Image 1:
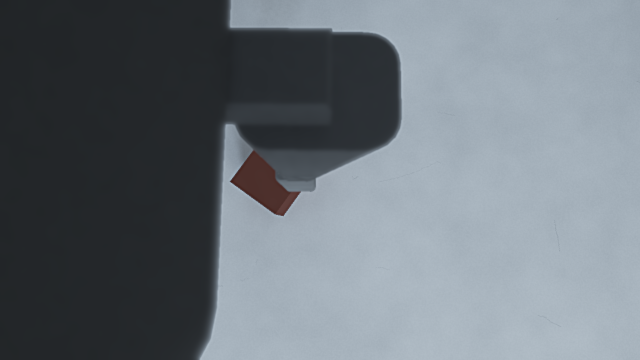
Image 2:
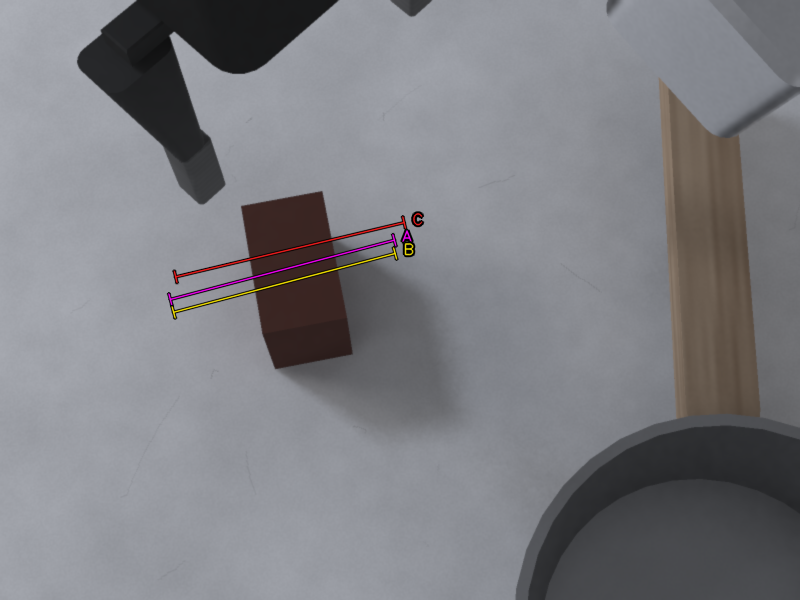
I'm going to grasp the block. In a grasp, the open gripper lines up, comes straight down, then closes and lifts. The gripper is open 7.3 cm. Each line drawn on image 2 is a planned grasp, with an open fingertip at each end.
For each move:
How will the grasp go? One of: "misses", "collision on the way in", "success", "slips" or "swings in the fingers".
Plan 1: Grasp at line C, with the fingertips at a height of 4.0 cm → misses
